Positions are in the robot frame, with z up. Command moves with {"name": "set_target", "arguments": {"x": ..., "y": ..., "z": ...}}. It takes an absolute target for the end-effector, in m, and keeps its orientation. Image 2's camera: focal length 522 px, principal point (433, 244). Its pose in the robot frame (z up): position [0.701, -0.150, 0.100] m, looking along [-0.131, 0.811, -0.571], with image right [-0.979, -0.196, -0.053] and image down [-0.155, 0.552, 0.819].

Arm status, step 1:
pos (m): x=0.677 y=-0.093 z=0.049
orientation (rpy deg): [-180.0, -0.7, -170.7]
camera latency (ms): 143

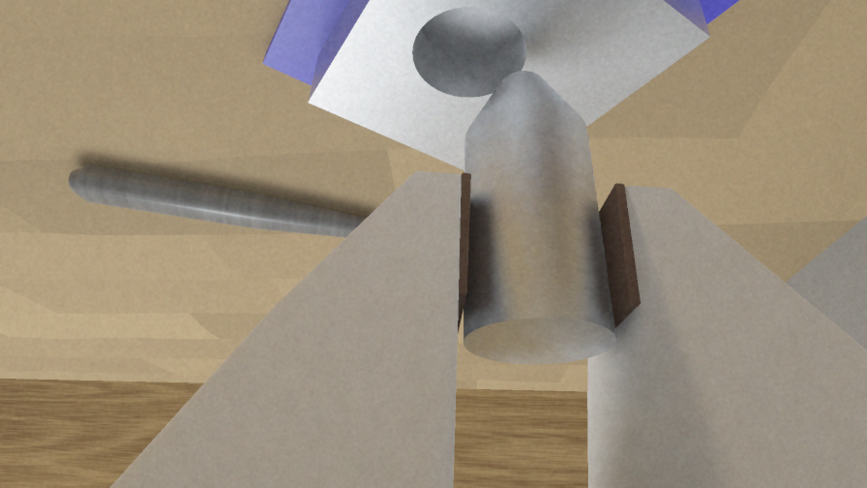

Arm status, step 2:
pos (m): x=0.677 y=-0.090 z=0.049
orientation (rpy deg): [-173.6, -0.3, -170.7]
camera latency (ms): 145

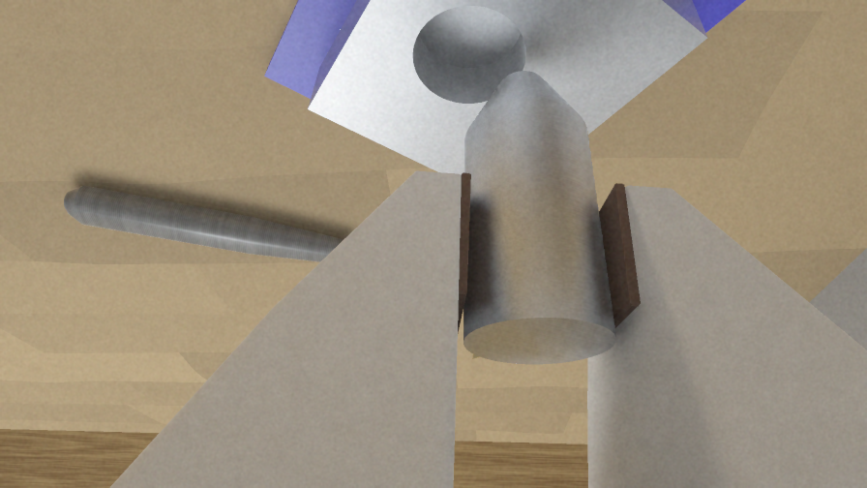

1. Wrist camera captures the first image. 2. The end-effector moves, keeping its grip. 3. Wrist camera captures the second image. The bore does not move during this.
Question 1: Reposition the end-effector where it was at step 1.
{"name": "set_target", "arguments": {"x": 0.677, "y": -0.093, "z": 0.049}}
